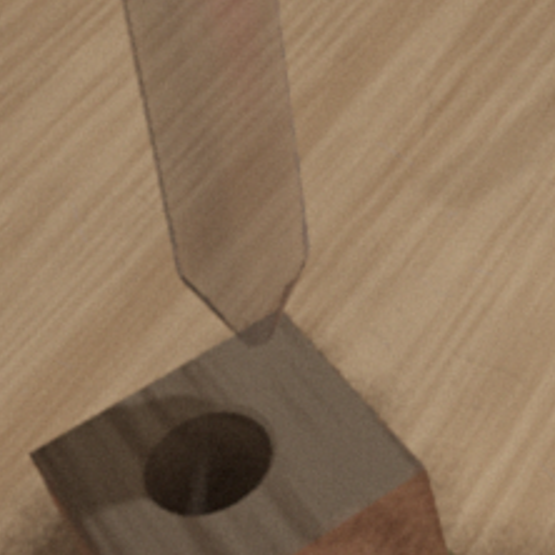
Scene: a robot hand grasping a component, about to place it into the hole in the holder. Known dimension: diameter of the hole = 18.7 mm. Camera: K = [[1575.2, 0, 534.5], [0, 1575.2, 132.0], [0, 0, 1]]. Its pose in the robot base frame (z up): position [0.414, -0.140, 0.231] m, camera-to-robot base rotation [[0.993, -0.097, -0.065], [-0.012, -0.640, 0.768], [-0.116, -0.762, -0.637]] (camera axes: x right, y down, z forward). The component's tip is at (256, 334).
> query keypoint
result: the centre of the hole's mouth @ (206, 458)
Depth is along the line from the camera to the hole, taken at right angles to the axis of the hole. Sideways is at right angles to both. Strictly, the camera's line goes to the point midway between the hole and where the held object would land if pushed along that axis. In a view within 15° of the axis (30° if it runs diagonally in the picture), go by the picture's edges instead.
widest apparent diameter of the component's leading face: 32 px
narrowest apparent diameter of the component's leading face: 23 px
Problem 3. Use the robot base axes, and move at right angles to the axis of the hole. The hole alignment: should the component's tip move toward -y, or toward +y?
-y
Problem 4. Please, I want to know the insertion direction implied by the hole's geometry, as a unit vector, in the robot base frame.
[0.00, 0.00, -1.00]
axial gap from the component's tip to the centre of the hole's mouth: 18.1 mm
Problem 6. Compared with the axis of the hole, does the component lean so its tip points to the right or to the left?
left
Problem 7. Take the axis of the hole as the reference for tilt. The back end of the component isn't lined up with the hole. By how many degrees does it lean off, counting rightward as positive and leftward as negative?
+6°
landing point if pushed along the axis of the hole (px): (284, 419)
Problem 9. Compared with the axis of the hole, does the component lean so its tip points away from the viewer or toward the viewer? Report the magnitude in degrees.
3° away
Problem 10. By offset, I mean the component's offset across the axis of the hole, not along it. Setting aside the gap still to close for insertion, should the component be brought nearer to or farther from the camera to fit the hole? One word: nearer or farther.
nearer
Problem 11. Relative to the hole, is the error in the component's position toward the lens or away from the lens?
Away from the lens
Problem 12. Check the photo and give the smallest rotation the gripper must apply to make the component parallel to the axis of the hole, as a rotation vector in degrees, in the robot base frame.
[0, -7, 0]
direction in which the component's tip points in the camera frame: [0.00, 0.77, 0.64]
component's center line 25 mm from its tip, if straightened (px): (211, 202)
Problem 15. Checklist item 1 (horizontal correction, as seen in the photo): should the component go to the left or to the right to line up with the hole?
Left
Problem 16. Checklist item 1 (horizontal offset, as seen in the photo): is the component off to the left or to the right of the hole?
Right
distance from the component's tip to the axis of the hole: 12.3 mm
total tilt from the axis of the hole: 7°
